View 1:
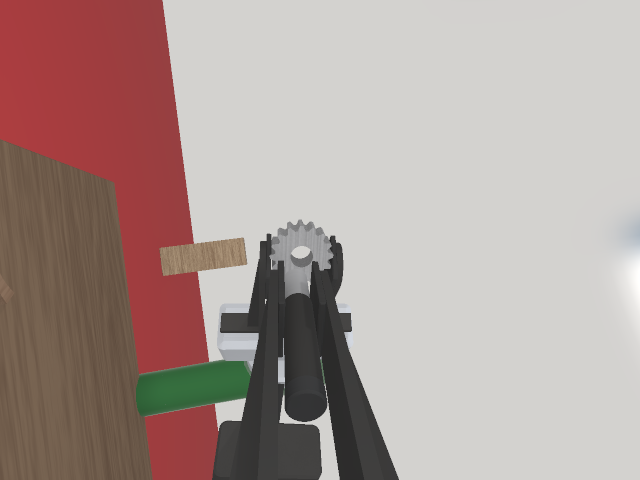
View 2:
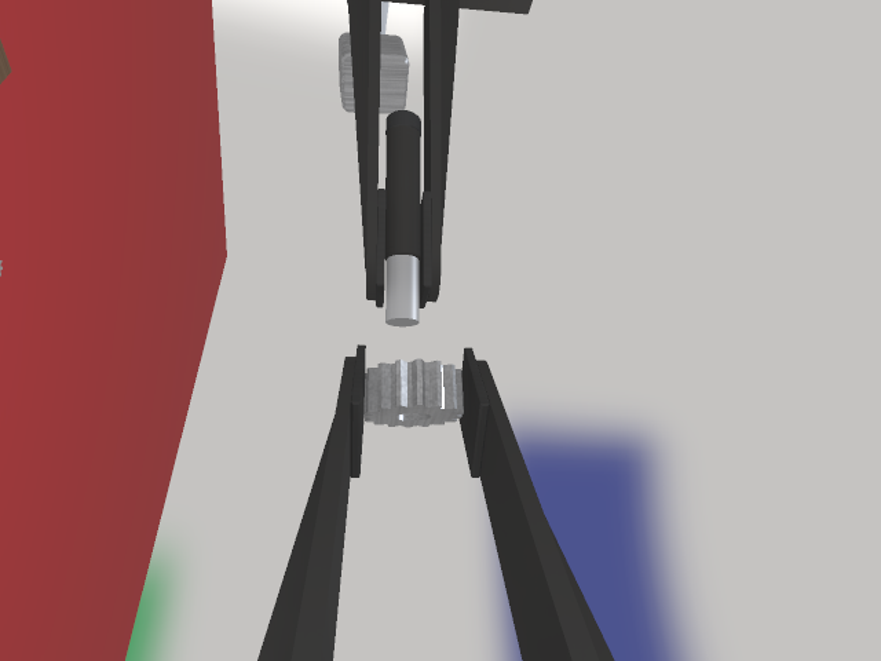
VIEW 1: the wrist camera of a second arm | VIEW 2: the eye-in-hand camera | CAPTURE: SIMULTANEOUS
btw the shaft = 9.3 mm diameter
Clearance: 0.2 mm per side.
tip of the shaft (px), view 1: [295, 279]
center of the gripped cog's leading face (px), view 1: [301, 256]
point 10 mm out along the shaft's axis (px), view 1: [294, 267]
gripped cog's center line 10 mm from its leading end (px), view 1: [300, 249]
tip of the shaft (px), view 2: [402, 322]
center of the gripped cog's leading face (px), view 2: [412, 374]
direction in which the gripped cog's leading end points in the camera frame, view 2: [-0.03, -0.93, 0.37]
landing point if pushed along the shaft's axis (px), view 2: [412, 325]
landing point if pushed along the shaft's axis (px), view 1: [303, 272]
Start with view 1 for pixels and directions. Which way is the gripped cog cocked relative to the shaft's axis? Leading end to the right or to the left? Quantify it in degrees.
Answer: right, 1°
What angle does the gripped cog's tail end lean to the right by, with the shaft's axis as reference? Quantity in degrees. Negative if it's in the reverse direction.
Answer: -1
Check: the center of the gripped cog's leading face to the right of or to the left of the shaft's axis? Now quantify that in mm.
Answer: right, 3.5 mm
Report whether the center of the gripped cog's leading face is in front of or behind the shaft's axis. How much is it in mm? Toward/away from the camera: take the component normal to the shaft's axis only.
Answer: in front, 2.6 mm
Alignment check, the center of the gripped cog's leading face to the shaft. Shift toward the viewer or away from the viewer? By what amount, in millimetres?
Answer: away, 2.6 mm
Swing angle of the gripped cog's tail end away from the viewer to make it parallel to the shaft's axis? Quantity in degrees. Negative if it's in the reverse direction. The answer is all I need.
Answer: -8
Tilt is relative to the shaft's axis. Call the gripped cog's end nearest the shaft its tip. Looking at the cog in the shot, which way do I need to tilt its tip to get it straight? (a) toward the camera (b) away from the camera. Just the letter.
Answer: b
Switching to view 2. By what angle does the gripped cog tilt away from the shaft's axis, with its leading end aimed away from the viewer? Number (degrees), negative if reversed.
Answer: 8
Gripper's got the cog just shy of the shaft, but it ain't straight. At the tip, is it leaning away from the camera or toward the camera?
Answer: Away
